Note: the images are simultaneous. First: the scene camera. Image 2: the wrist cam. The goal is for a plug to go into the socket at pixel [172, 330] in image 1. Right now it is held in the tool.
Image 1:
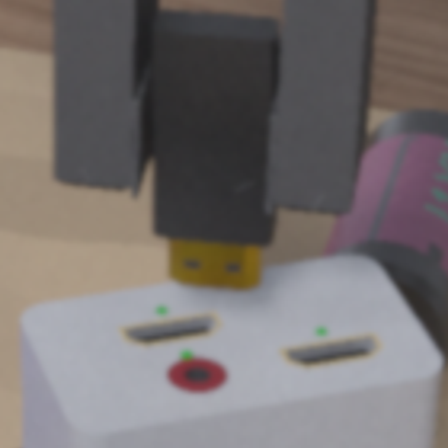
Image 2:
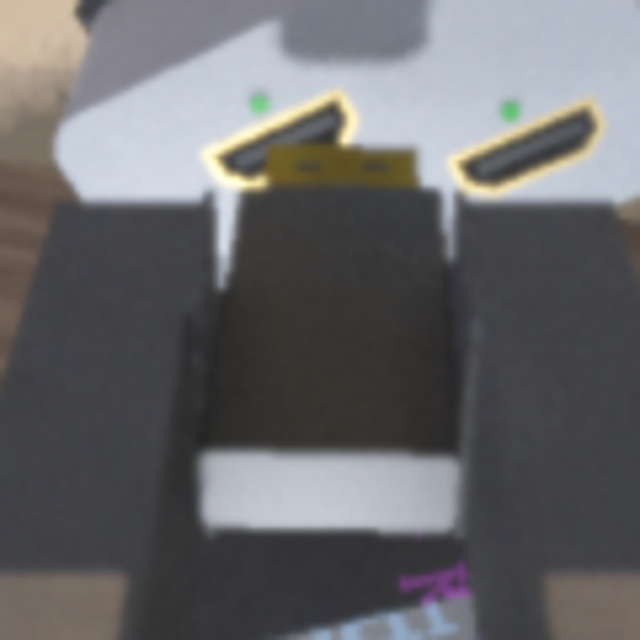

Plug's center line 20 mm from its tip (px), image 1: (215, 167)
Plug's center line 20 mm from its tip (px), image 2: (337, 289)
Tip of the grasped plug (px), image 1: (214, 281)
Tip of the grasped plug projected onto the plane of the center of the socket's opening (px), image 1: (213, 325)
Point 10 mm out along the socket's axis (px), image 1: (174, 275)
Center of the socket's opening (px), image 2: (284, 144)
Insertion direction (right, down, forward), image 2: [0.00, -0.60, 0.80]
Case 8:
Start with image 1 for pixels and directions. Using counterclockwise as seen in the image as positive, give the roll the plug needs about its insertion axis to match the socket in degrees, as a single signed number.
27
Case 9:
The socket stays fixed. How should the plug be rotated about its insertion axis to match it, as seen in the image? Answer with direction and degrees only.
counterclockwise 27 degrees
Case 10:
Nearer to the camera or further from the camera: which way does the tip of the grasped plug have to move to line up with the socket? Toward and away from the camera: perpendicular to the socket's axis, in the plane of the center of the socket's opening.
Nearer
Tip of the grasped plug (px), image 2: (343, 164)
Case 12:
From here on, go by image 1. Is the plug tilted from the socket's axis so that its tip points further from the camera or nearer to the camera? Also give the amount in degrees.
0°
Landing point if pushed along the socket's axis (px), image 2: (342, 122)
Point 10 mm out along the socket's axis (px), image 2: (281, 198)
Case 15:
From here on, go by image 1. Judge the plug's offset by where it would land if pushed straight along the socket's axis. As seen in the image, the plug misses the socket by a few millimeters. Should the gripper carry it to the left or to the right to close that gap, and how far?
To the left, 6.1 mm
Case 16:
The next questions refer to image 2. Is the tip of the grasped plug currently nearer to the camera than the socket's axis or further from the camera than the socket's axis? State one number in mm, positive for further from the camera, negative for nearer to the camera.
-2.7
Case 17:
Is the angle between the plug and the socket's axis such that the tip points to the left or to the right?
Right
